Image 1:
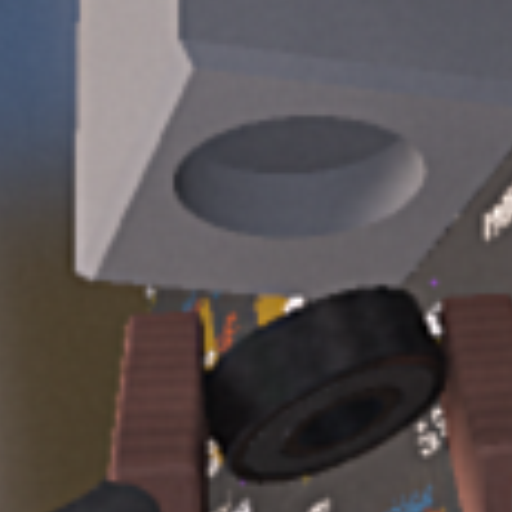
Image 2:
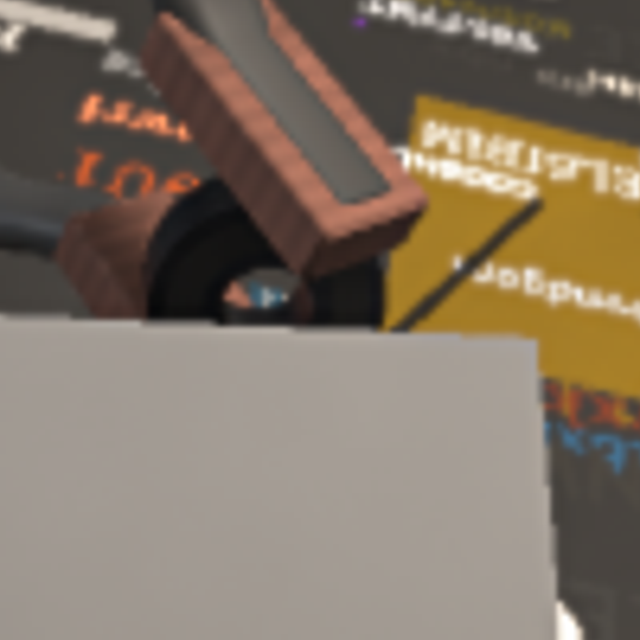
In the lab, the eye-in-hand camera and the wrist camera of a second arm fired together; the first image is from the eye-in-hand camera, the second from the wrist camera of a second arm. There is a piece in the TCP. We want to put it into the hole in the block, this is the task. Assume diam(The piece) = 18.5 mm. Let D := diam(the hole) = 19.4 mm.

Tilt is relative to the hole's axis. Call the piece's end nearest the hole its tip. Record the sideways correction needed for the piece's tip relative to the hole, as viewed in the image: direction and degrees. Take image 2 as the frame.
Left, 8°

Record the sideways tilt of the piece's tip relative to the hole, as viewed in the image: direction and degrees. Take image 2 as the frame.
Right, 8°

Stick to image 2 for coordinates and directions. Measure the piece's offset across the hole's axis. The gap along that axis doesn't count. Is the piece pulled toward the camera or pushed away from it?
pushed

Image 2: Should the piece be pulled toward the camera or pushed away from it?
pulled

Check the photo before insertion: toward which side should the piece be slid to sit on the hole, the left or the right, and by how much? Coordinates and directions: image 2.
The left, 4.3 mm

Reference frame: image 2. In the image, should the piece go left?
Yes

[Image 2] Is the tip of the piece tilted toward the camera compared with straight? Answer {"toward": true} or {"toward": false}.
{"toward": true}

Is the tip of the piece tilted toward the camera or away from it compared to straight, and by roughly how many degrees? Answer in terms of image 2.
Toward the camera, 19°

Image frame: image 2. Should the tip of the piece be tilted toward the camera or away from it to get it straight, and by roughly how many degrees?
Away from the camera, 19°
